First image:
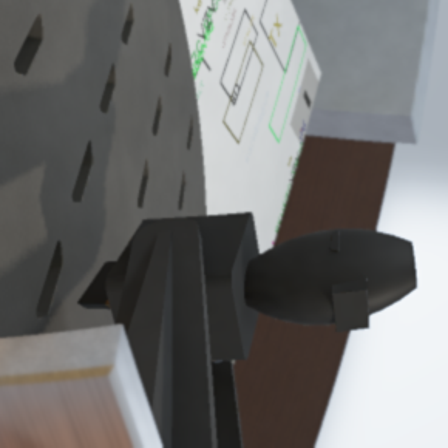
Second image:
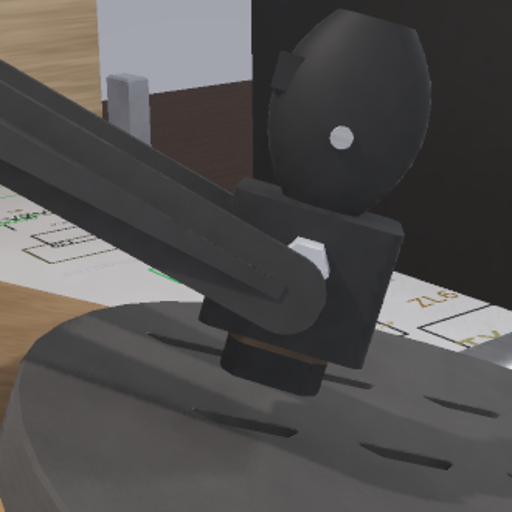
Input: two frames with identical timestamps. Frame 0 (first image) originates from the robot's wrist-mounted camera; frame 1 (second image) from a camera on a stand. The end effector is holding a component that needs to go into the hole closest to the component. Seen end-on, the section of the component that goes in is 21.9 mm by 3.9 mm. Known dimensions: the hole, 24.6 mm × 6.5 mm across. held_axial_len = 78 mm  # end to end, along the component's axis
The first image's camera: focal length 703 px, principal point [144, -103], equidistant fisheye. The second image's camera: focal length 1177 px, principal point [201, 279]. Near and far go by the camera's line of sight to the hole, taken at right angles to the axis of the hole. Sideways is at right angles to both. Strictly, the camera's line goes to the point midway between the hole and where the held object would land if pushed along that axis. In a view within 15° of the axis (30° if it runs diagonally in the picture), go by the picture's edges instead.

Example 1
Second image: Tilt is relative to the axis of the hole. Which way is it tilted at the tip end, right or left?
right
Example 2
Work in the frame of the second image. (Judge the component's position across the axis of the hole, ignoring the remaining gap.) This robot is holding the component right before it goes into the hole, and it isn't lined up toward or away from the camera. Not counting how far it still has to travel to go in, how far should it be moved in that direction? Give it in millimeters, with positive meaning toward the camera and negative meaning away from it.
-2.0 mm
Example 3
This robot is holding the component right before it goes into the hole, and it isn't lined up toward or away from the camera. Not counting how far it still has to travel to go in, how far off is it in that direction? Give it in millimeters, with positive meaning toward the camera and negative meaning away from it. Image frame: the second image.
+2.0 mm
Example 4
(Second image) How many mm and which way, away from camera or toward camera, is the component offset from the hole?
2.0 mm toward the camera.
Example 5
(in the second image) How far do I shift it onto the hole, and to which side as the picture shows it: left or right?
0.9 mm to the left
